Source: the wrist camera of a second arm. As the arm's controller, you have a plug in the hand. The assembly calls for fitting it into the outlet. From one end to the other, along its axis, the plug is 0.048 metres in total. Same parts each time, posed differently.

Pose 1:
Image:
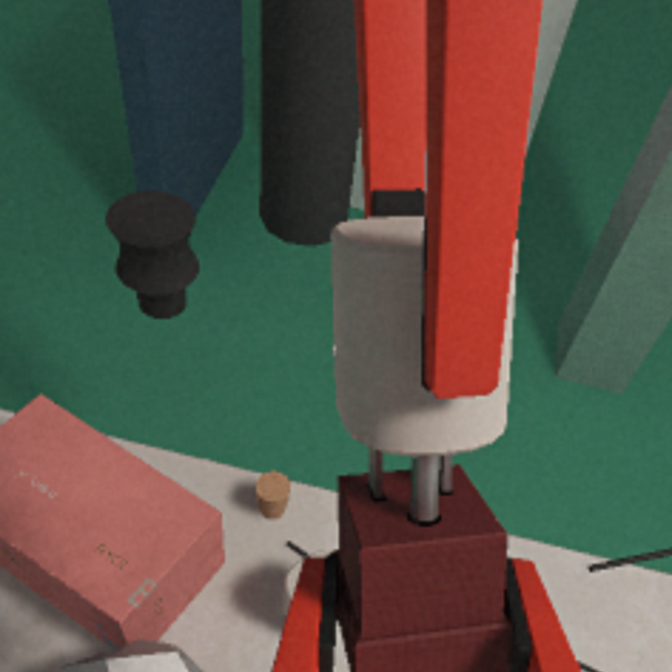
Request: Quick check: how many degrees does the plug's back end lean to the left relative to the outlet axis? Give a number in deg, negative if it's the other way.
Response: 0

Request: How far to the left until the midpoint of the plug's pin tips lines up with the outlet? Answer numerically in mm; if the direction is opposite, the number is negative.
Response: 0

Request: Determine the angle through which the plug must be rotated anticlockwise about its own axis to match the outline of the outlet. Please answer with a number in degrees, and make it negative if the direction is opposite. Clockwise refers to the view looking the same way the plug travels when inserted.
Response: 0

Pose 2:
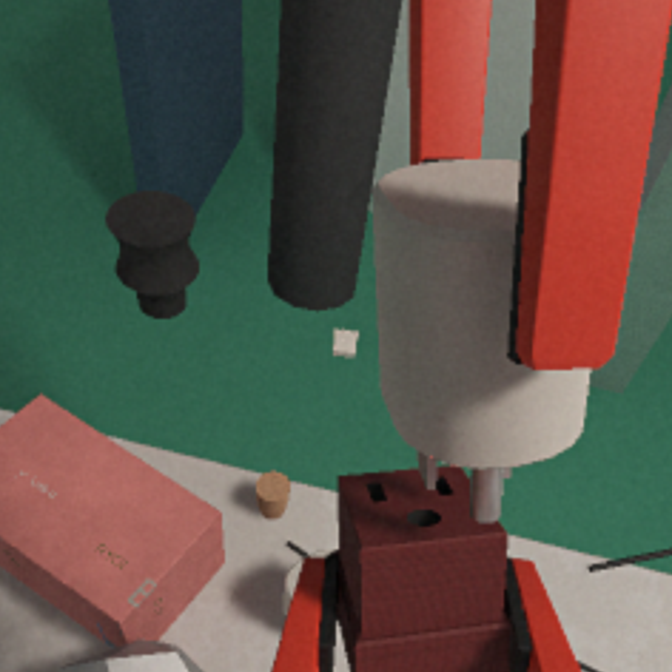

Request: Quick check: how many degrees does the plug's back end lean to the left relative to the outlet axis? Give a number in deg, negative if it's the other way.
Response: +1

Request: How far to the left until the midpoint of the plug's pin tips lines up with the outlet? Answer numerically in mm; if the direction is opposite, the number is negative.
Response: +10

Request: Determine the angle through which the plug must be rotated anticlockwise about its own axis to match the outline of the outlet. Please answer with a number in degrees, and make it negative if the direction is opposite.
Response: 0

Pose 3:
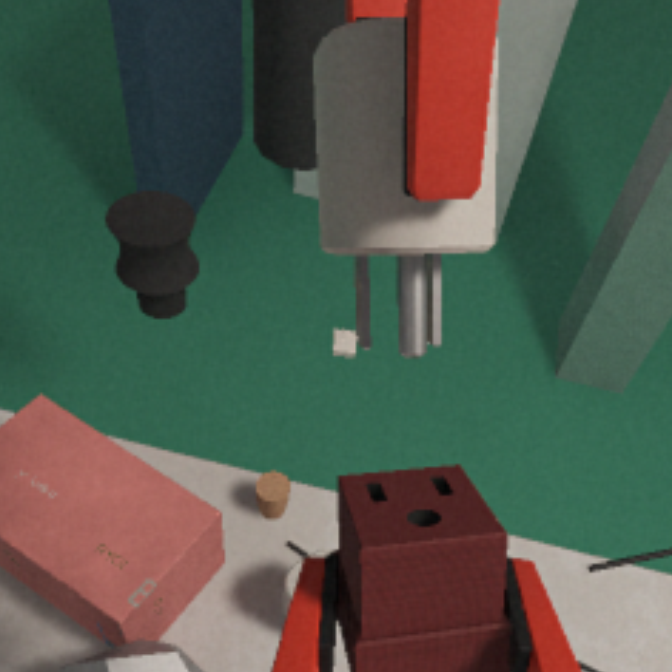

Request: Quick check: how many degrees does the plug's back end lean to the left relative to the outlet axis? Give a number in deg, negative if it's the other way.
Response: +1

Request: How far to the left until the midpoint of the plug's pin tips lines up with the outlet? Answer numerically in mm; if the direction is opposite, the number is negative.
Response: -2

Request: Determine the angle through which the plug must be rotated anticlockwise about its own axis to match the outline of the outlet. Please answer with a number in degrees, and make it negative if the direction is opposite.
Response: 0

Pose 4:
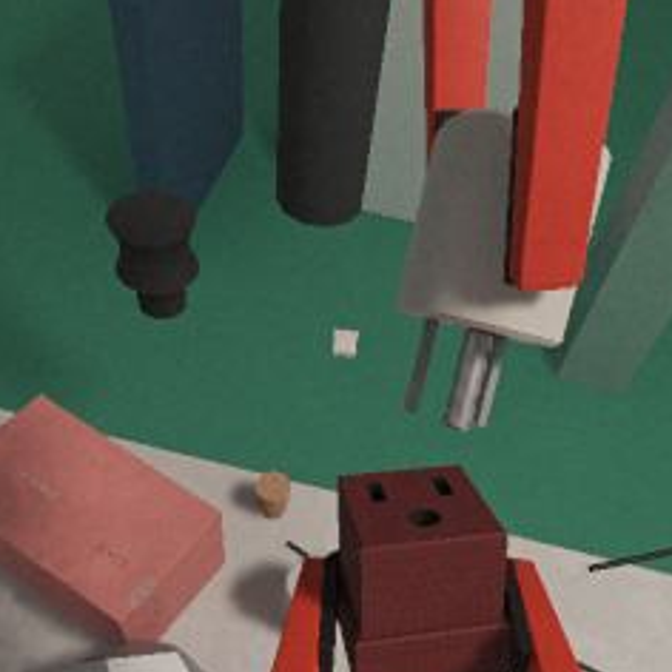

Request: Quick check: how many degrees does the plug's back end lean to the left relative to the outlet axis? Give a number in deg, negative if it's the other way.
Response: -13

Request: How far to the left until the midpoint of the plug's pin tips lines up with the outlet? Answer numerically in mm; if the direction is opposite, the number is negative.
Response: +6

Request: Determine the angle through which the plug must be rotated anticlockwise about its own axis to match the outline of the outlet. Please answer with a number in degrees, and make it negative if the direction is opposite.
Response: +7

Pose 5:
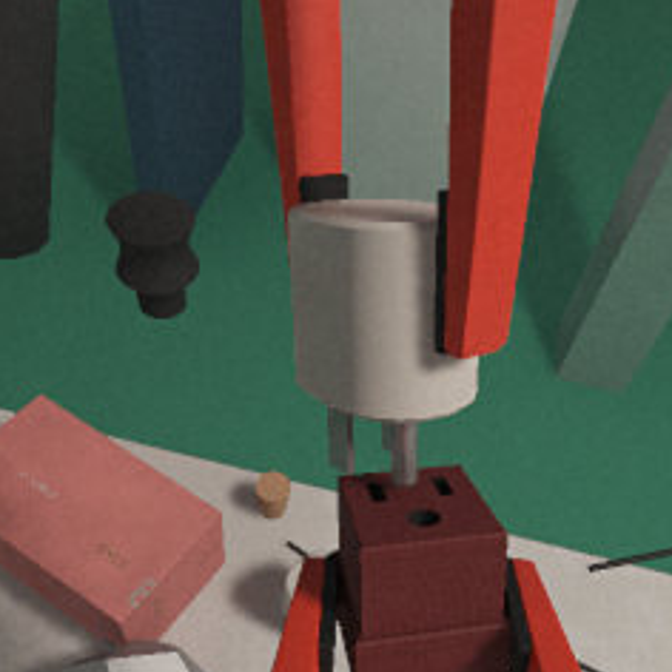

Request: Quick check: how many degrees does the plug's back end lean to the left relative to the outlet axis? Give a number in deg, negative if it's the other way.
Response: 0

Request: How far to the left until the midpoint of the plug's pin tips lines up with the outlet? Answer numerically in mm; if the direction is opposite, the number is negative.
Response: -6

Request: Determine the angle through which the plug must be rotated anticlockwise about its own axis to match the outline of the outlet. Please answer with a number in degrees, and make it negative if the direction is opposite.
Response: -26

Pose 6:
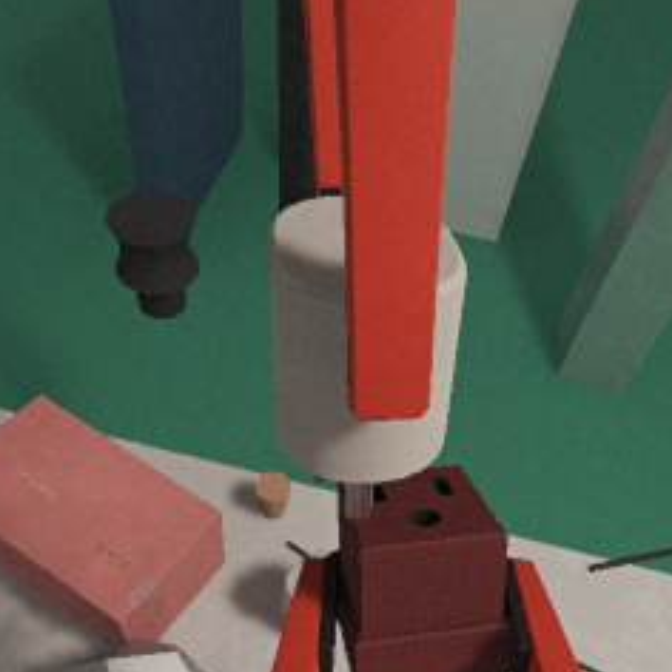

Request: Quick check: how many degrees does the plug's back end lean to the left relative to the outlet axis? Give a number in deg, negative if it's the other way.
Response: -3

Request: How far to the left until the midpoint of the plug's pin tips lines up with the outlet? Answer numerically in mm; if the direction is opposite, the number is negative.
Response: -11

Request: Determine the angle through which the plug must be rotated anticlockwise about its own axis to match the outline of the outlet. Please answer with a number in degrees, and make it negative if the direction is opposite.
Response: +3

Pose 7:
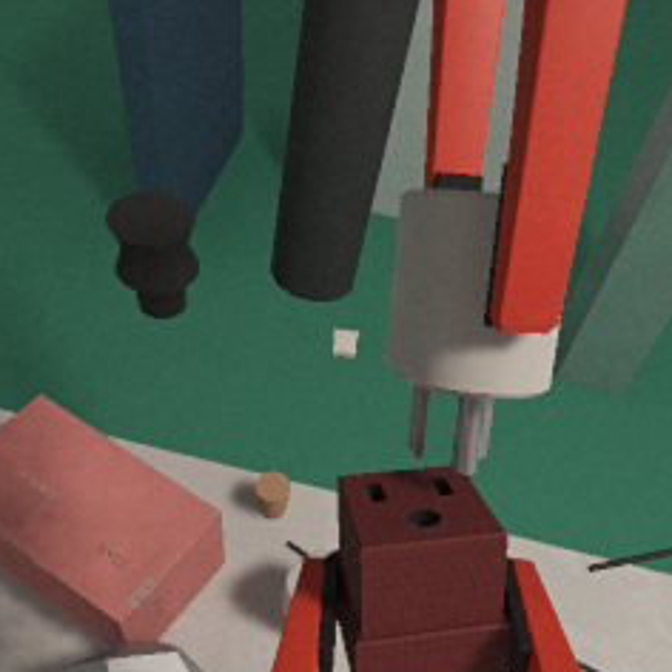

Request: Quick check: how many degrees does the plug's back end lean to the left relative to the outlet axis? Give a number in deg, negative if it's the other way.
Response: -5

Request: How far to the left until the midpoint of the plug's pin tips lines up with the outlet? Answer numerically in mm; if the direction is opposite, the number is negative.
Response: +7

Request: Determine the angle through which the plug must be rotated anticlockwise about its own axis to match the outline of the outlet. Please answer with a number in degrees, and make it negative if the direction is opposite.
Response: 0
